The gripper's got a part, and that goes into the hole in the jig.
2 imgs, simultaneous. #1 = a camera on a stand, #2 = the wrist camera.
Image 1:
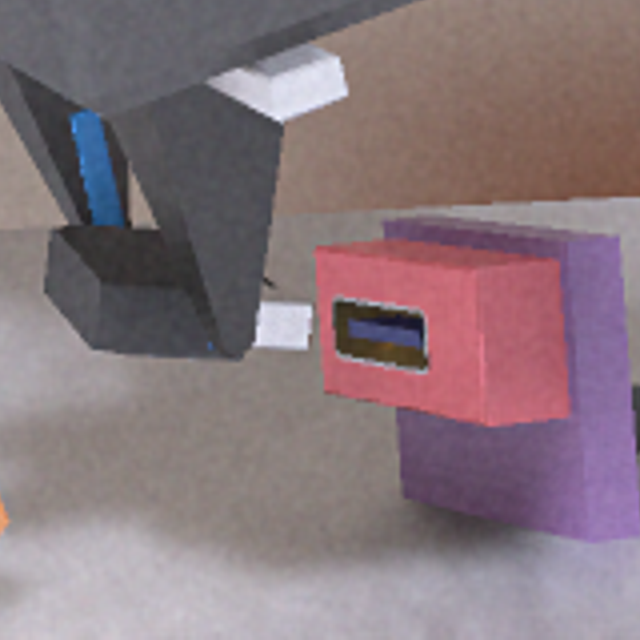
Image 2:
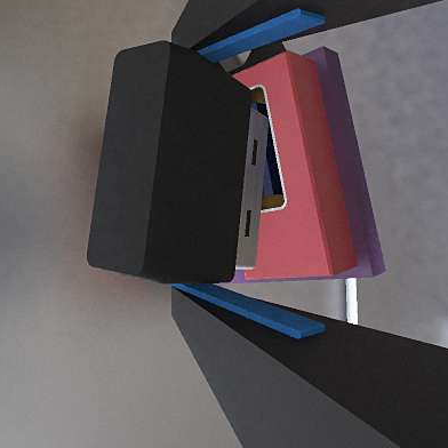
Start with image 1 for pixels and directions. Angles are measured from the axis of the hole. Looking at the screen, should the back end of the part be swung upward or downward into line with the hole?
downward
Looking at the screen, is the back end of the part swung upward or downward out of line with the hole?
upward
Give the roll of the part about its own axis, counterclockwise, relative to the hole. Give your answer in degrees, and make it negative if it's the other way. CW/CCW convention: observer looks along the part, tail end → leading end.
-12
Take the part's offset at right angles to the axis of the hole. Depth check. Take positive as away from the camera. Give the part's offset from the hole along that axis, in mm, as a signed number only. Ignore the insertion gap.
-11.8
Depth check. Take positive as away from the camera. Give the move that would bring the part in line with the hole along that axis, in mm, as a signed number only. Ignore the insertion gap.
+11.8
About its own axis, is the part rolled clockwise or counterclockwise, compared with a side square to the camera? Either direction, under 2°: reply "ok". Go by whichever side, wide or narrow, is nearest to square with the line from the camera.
clockwise
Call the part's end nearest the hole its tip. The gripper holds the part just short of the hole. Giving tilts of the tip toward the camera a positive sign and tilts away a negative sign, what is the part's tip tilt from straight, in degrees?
+8°
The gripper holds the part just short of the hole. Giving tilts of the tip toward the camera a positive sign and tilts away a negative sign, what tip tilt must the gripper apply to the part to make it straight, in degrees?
-8°
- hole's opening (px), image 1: [379, 334]
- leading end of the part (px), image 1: [282, 298]
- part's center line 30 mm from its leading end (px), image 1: [82, 287]
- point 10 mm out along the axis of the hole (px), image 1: [319, 340]
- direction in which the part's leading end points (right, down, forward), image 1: [0.98, 0.08, 0.19]
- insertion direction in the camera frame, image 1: [0.94, -0.03, 0.35]
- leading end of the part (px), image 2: [243, 190]
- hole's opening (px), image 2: [258, 148]
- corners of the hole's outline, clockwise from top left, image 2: [234, 96], [262, 85], [285, 205], [254, 211]
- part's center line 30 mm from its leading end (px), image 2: [135, 156]
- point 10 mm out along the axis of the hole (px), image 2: [233, 146]
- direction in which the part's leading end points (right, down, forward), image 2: [0.62, 0.18, 0.76]
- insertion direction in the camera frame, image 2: [0.70, 0.00, 0.71]
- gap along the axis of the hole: 20.9 mm
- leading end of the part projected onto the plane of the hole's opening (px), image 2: [298, 188]
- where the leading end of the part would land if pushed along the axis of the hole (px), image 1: [411, 284]
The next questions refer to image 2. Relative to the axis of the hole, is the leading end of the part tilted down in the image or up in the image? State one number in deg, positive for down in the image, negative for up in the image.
+11
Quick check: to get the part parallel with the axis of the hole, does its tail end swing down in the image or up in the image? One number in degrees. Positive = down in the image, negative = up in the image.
+11
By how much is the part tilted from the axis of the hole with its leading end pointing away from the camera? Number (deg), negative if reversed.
+5
